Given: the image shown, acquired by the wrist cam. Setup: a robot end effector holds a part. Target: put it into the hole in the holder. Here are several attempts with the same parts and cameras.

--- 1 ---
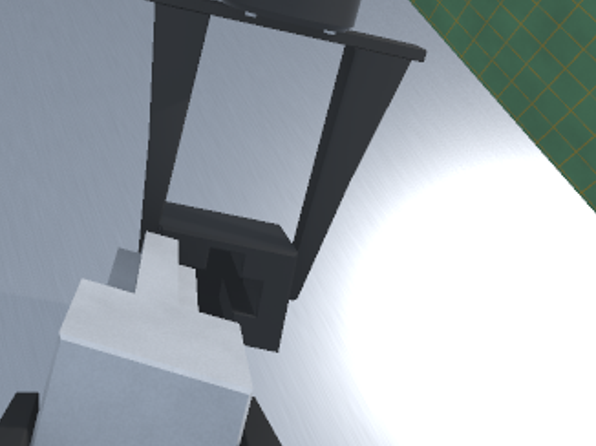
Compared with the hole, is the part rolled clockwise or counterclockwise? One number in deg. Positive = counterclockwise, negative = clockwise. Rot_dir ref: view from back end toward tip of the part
-3
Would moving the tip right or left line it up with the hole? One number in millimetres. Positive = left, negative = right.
-29.1
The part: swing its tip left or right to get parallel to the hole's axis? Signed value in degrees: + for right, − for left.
-3
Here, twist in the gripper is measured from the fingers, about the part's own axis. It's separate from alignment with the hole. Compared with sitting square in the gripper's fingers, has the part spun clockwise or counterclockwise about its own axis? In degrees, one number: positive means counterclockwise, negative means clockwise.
-13
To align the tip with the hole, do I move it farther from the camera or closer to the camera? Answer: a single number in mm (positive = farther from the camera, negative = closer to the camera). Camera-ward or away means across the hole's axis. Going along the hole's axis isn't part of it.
12.5
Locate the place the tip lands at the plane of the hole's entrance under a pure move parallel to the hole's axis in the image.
[152, 272]

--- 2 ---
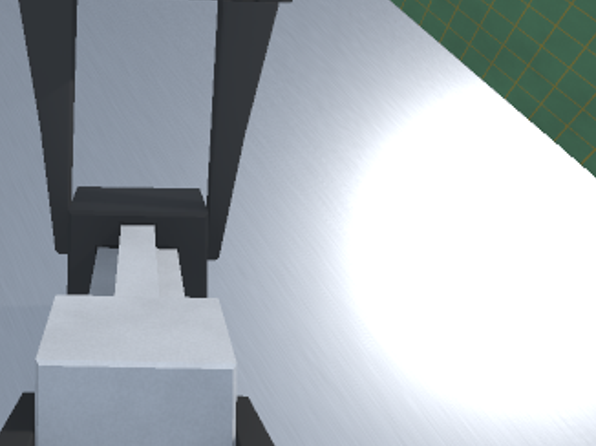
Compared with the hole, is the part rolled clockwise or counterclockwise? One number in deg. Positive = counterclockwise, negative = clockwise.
0
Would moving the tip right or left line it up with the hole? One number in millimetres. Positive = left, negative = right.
0.0
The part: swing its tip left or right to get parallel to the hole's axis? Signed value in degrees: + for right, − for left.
0
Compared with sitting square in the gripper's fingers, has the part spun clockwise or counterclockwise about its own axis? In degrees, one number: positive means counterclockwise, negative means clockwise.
0
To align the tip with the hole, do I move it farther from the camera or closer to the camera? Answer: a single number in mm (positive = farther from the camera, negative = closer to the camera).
0.0
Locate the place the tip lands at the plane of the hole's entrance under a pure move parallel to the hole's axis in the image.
[137, 264]

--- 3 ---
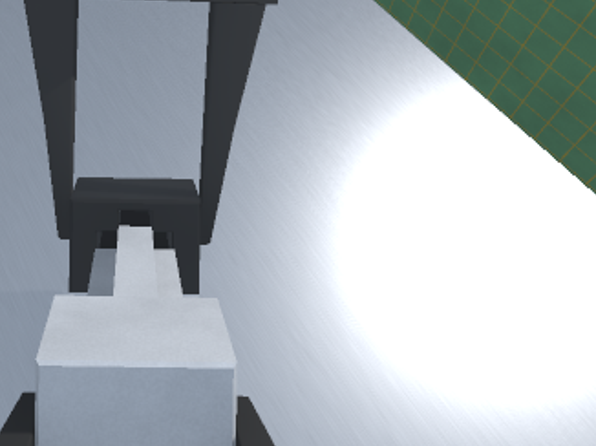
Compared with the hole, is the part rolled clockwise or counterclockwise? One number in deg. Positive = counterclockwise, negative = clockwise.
0
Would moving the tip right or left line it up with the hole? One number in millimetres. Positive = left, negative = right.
0.2
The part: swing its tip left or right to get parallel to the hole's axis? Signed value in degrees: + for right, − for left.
0
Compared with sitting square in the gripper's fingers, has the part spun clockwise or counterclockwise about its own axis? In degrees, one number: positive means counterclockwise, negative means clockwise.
0
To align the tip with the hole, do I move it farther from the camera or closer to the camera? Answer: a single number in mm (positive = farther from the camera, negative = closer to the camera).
0.0
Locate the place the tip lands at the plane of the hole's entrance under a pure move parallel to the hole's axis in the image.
[134, 248]

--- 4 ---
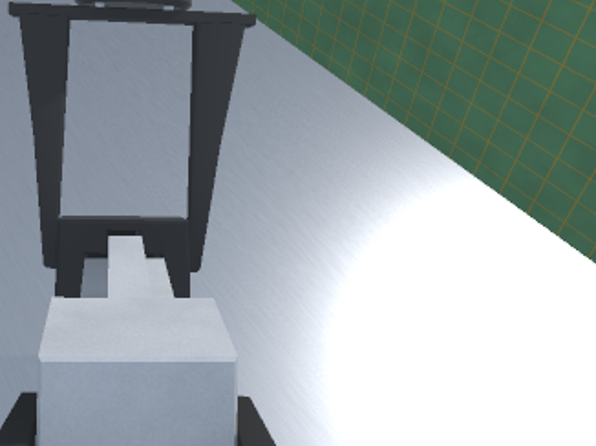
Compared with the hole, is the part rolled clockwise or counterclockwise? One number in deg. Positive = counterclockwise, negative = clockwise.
0
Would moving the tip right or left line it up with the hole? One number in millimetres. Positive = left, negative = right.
0.1
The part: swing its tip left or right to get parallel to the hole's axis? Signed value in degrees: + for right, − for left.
0
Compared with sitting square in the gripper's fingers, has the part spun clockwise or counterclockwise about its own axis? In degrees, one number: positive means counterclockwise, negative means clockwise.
0
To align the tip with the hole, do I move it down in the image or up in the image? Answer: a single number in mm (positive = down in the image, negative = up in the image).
0.2
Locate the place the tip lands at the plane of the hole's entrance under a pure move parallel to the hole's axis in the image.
[123, 271]

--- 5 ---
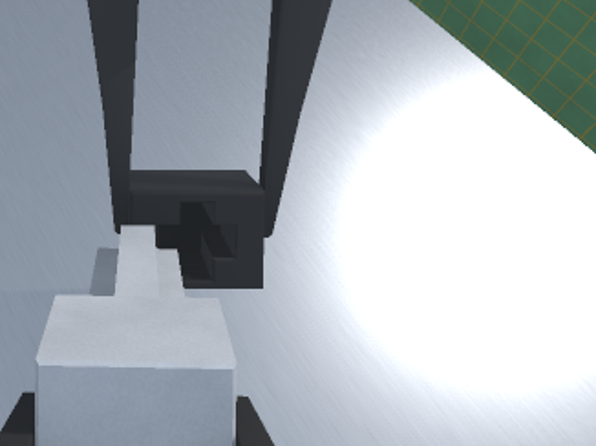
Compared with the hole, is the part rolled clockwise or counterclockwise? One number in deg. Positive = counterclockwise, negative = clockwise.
0
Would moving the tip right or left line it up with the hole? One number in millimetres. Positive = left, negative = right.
-29.6
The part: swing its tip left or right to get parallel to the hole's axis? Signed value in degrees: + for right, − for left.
-3
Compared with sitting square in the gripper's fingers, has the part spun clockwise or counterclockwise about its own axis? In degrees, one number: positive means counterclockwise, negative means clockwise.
0
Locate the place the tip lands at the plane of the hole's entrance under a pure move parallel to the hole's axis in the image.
[136, 258]

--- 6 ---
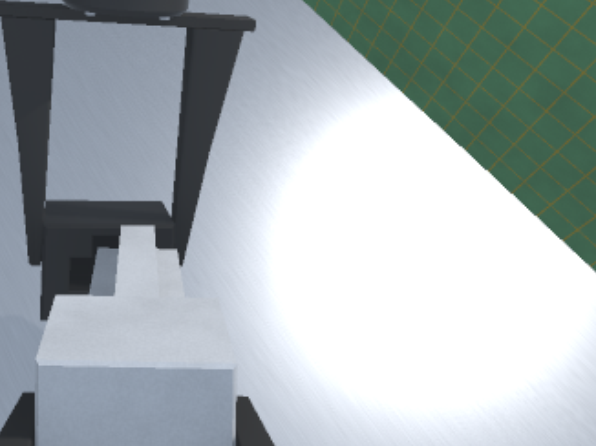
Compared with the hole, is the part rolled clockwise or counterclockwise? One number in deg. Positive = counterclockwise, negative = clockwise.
1
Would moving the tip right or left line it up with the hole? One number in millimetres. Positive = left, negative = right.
14.4
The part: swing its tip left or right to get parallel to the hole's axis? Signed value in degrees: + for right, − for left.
-6
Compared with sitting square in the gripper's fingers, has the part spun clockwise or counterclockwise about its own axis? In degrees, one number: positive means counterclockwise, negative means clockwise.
0
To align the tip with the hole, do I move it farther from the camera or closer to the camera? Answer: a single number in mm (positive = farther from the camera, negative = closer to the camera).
8.7
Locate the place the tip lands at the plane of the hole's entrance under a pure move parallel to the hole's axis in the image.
[132, 249]

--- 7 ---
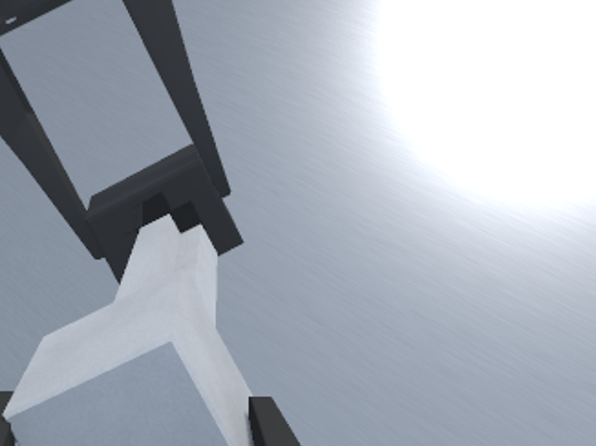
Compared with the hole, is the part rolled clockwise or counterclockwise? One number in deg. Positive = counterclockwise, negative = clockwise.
1
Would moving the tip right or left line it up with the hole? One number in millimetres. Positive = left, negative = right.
3.0
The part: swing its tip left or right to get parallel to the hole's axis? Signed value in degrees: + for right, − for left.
-8
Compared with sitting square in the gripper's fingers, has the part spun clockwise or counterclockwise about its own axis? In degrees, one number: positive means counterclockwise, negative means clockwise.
30
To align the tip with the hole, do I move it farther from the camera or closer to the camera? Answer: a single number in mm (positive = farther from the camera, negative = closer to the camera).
-2.8
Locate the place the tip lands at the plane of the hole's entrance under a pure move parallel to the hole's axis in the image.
[171, 238]

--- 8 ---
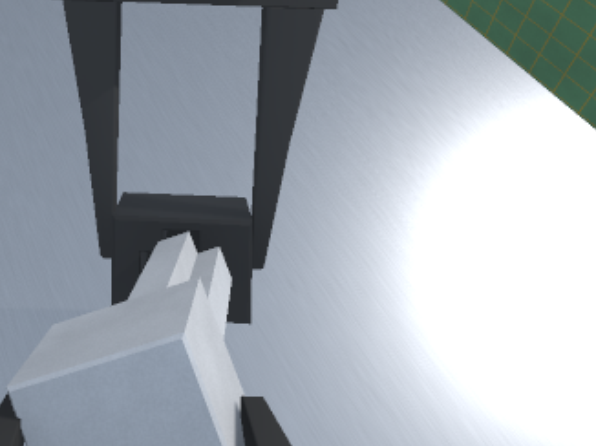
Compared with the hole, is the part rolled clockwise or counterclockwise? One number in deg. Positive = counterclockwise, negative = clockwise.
23
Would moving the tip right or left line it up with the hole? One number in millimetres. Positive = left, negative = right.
3.5
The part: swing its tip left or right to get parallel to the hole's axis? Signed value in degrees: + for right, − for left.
-6
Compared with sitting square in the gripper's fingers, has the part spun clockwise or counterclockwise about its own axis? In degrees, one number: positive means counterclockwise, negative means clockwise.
22
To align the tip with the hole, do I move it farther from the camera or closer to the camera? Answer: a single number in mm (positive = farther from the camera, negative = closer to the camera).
-0.1
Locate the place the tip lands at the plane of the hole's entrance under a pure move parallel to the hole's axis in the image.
[188, 272]
